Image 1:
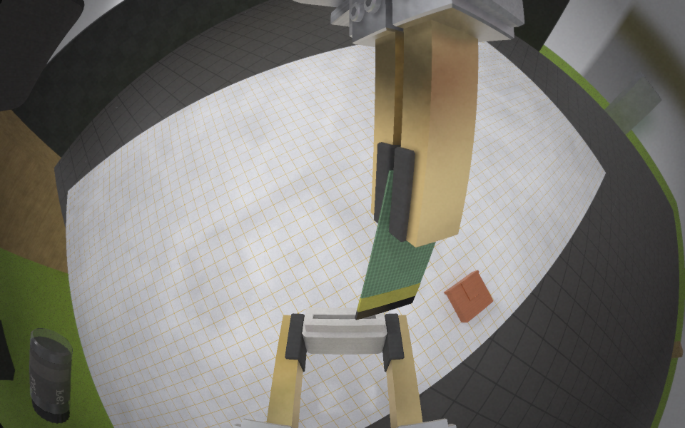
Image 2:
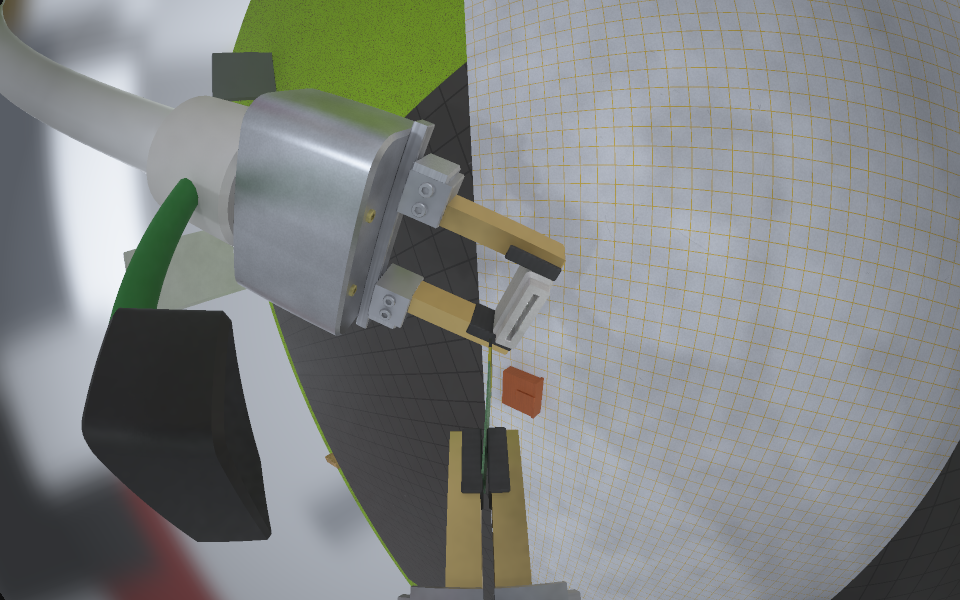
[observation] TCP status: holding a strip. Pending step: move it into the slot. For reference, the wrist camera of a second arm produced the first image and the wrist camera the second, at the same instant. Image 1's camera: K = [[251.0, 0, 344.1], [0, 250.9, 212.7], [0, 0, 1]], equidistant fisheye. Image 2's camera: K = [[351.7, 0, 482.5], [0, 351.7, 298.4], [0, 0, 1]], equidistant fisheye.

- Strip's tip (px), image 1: (385, 310)
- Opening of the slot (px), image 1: (344, 316)
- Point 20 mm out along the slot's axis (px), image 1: (344, 282)
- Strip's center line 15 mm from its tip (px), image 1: (396, 278)
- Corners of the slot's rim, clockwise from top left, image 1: (313, 313), (375, 313), (376, 318), (313, 318)
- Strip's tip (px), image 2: (490, 358)
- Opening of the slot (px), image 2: (521, 319)
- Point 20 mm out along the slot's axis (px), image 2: (520, 355)
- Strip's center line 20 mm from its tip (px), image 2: (488, 404)
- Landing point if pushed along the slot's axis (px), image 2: (493, 338)
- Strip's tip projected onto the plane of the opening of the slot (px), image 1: (381, 327)
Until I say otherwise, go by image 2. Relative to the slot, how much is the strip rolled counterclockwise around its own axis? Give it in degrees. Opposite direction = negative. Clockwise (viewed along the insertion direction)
23.6
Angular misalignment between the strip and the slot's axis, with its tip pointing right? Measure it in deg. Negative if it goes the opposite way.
-2.2
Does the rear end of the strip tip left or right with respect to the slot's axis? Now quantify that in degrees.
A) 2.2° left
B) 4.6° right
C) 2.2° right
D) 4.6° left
C
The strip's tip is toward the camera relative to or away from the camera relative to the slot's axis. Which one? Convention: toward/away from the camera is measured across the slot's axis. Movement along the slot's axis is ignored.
Away
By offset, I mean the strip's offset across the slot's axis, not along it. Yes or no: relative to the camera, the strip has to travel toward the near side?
Yes
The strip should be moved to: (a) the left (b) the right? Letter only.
b
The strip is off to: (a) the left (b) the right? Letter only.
a
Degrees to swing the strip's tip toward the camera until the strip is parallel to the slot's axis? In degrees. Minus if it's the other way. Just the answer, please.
-9.4
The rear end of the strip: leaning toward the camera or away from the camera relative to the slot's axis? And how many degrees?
9.4° away
